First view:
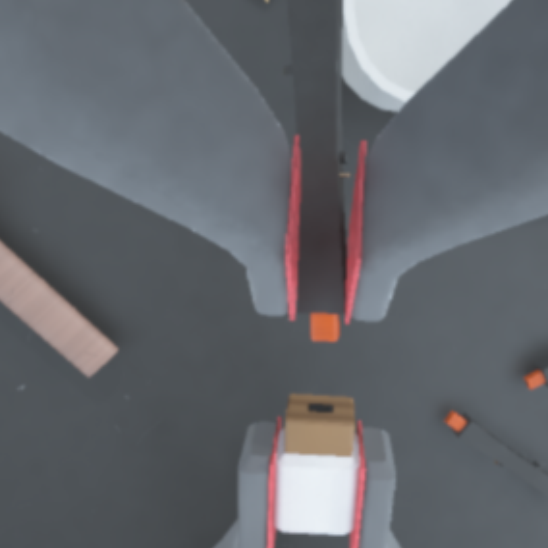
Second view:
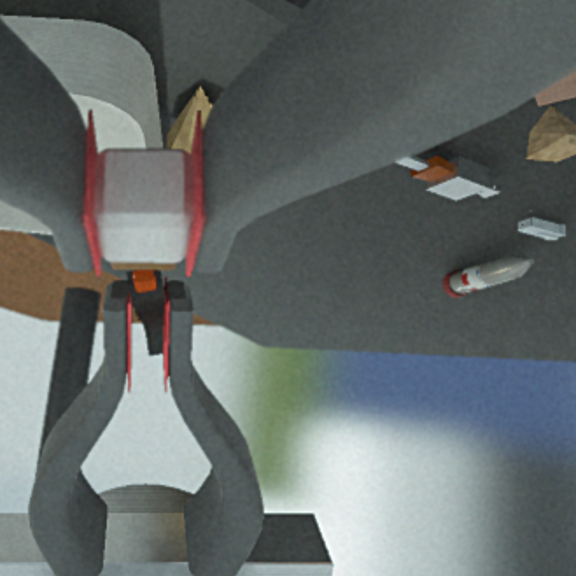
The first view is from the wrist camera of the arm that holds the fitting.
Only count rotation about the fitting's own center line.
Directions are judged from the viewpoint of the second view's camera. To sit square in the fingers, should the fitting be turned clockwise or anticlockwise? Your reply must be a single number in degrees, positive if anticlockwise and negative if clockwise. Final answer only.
-8.3
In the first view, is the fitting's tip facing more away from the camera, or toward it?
Away
